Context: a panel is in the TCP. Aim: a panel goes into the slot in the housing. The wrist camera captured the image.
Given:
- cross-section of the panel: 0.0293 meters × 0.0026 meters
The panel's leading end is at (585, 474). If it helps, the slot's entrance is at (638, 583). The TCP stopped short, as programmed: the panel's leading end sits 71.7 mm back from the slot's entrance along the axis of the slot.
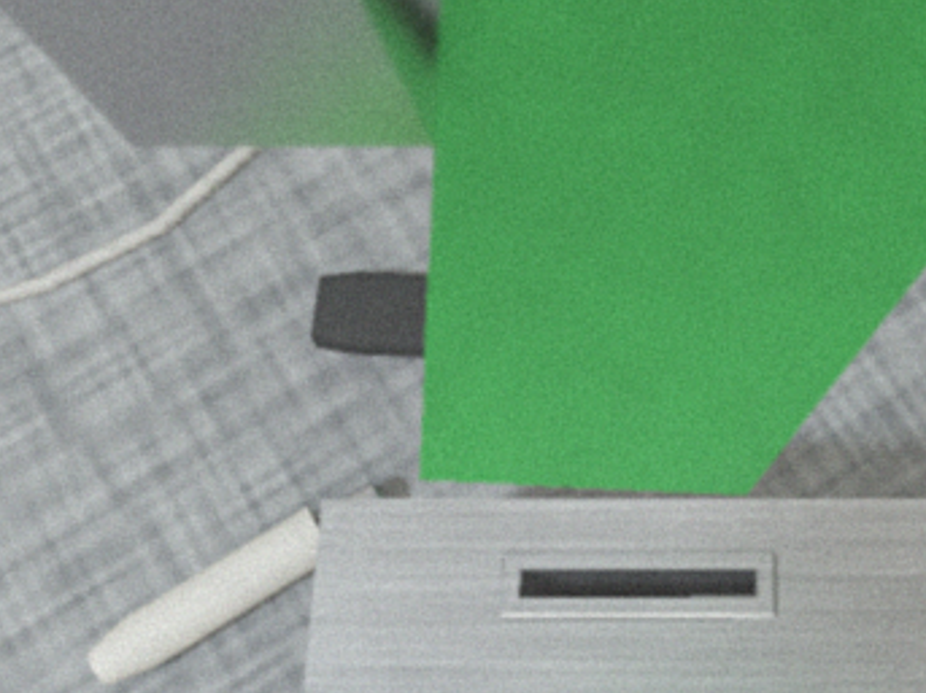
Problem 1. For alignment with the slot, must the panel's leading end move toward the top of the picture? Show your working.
Bottom at (585, 474), slot at (638, 583)
Gap along the axis ≈ 71.7 mm
Pushed straight in, it lands at (640, 612)
Its miss has a component of 28.9 px toward the bottom of the picture
Scale that way ≈ 7.88 px/mm
Offset = 28.9 / 7.88 = 3.7 mm
=> yes
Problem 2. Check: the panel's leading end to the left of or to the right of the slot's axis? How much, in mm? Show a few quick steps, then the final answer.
Bottom at (585, 474), slot at (638, 583)
Gap along the axis ≈ 71.7 mm
Pushed straight in, it lands at (640, 612)
Its miss has a component of 3.1 px right
Scale that way ≈ 7.83 px/mm
Offset = 3.1 / 7.83 = 0.4 mm
=> 0.4 mm right
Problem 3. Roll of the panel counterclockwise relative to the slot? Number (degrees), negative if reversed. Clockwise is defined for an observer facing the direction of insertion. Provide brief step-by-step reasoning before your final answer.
Across its bottom, its midline runs from (420, 466) to (746, 481)
Matched to the slot, that would run from (420, 466) to (746, 481)
So it's rolled about 0°
=> 0
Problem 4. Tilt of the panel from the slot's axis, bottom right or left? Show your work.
Bottom at (585, 474)
50 mm back along its center line: (660, 288)
If it were straight, that would be at (509, 281)
The difference has a component of 149.9 px right
At about 15.66 px/mm, that's 149.9 / 15.66 = 9.6 mm
Its rear end leans asin(9.6 / 50) = 11° that way, so its bottom points left
=> left
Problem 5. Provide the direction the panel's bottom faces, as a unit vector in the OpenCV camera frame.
[-0.19, 0.37, 0.91]
